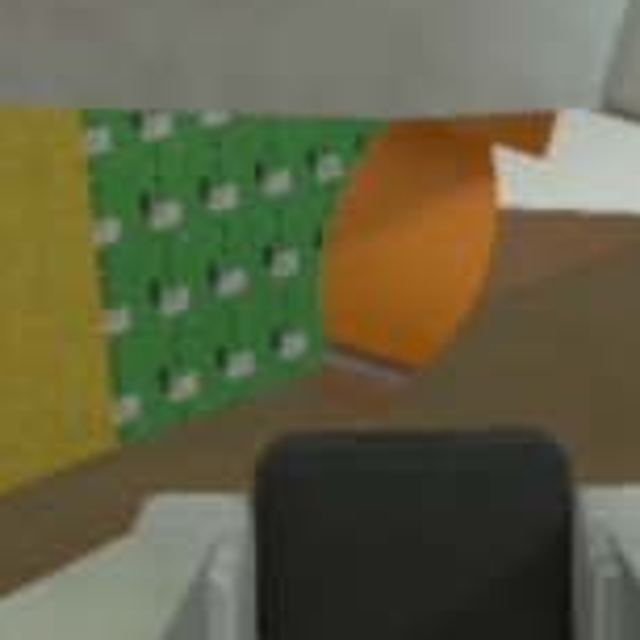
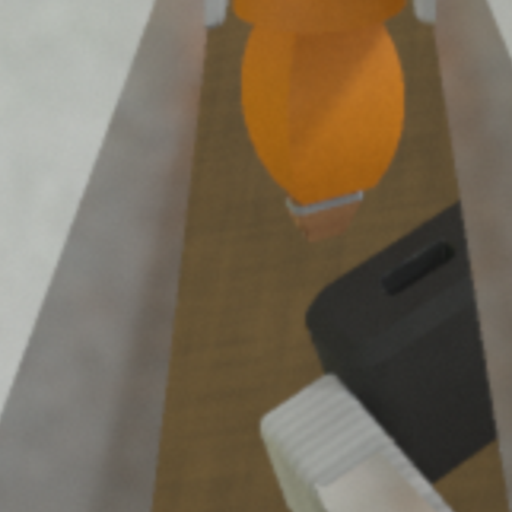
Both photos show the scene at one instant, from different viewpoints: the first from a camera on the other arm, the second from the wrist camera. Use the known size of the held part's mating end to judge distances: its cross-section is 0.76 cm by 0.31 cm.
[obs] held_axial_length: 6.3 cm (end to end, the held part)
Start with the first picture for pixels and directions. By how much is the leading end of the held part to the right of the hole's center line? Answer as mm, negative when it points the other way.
-4

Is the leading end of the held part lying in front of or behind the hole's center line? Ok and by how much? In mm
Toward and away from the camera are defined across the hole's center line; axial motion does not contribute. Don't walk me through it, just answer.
11 mm behind

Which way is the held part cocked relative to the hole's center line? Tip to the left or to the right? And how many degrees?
18.8 deg left

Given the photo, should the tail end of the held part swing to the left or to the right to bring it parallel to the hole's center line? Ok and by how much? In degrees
18.8 deg left

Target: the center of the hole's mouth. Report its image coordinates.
(404, 437)

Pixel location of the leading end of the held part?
(351, 411)

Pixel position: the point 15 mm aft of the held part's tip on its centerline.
(407, 235)

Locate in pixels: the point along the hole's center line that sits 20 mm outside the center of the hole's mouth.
(399, 175)

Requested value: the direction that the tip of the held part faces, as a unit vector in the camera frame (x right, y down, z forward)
[-0.30, 0.95, 0.04]

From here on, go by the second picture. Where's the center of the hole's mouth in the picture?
(417, 266)

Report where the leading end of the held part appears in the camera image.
(324, 234)

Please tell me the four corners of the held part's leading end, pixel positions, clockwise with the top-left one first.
(302, 235), (338, 225), (346, 232), (310, 242)

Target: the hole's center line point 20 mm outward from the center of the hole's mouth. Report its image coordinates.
(354, 90)

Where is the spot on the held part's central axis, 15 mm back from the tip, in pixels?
(321, 91)

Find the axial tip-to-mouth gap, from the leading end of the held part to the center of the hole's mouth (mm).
1

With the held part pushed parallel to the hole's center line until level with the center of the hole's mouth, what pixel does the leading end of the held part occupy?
(327, 240)

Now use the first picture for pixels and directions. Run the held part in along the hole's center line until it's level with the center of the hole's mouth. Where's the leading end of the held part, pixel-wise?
(352, 420)

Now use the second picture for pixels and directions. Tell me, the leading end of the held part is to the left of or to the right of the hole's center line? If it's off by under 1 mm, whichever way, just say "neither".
left

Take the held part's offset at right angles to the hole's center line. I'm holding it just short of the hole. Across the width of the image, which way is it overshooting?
To the left.
